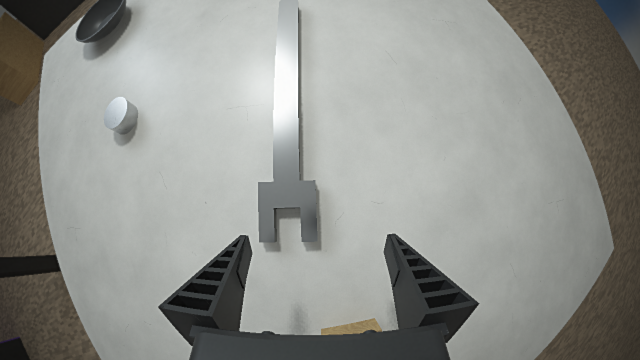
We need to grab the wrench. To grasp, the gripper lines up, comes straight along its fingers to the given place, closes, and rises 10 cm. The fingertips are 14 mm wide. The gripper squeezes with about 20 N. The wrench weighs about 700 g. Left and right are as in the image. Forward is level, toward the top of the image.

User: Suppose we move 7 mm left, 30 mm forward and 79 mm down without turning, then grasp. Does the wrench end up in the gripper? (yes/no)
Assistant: no

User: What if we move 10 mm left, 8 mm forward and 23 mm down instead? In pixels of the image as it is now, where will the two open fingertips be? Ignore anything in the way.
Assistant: [244, 228] and [360, 227]

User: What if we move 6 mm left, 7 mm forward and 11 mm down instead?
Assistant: [246, 230] and [371, 229]

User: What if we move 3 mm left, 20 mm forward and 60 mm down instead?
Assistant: [265, 211] and [361, 211]

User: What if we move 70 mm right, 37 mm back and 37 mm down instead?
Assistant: [364, 290] and [457, 280]

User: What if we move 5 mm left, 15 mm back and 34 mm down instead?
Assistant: [255, 261] and [364, 261]

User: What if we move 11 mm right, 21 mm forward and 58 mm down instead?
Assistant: [283, 211] and [379, 210]

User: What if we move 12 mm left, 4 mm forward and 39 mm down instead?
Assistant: [248, 233] and [354, 233]

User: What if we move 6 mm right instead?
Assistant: [260, 244] and [394, 242]
